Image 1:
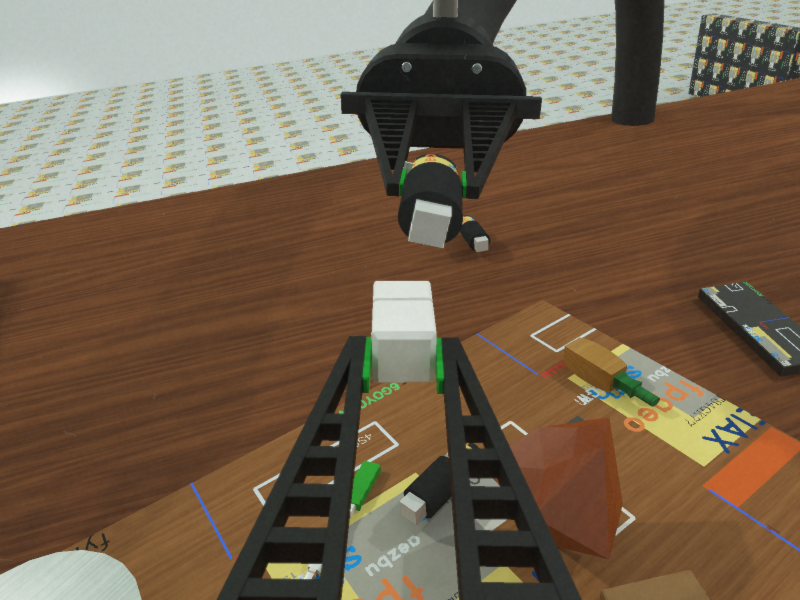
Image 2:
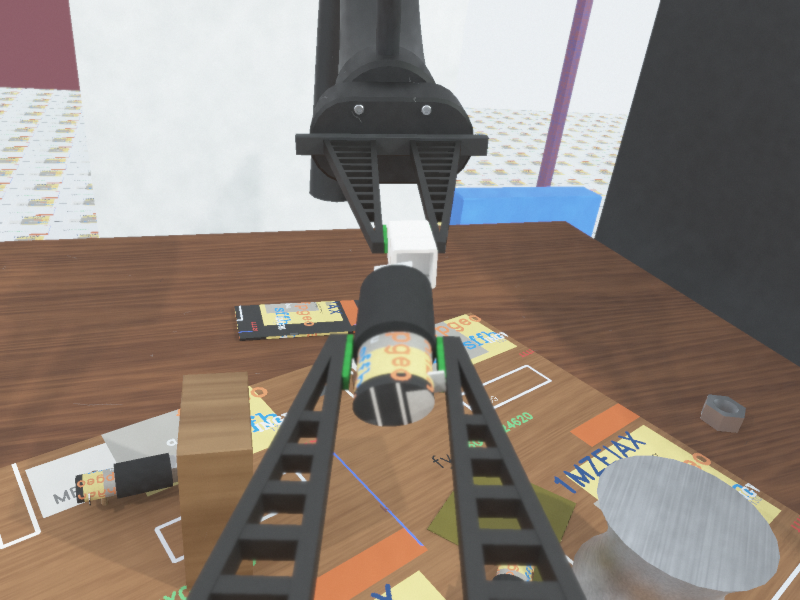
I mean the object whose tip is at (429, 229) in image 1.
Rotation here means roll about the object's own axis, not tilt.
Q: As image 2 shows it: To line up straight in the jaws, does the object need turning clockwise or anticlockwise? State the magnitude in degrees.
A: 10 degrees clockwise
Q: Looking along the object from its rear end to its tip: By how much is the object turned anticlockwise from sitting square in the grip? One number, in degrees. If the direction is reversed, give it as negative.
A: +10
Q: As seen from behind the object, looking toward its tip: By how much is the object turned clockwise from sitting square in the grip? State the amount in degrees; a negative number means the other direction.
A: -10
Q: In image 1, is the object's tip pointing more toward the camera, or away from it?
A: toward
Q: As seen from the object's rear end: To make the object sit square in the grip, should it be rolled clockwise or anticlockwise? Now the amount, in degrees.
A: 10 degrees clockwise
